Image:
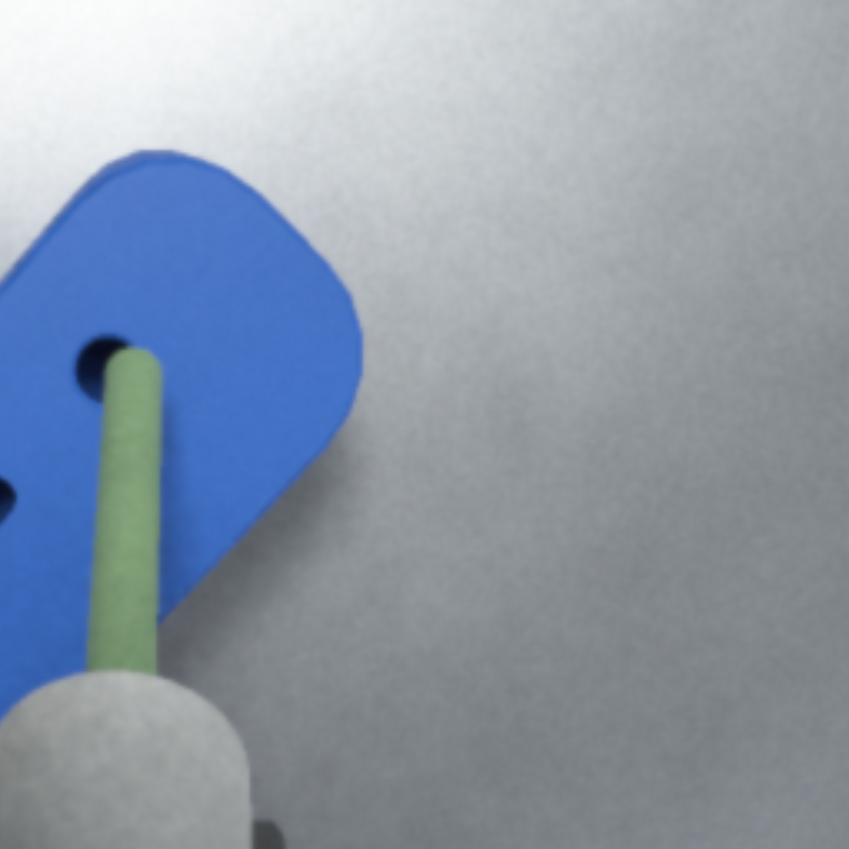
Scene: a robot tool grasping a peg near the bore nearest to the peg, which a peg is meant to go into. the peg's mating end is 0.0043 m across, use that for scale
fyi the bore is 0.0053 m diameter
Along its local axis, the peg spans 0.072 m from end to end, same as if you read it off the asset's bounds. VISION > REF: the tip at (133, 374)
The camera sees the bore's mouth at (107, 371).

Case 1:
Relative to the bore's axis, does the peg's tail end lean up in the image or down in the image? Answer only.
Down

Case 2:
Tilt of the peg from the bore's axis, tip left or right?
Right

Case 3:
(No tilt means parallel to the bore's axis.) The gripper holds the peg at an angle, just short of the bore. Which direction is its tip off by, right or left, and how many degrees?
Right, 2 degrees

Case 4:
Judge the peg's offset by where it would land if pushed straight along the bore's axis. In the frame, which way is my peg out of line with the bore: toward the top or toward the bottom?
top

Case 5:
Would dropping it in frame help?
Yes
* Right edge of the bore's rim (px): (139, 371)
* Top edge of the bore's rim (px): (107, 337)
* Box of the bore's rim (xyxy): [75, 337, 139, 404]
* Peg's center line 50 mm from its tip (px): (115, 783)
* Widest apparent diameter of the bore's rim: 67 px
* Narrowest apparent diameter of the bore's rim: 64 px

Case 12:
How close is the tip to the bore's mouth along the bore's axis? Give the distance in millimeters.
Can't tell exactly when looking along the axis: roughly 1 to 19 mm. A side view would settle it.
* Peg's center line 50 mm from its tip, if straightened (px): (143, 484)
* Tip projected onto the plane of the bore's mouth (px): (132, 355)
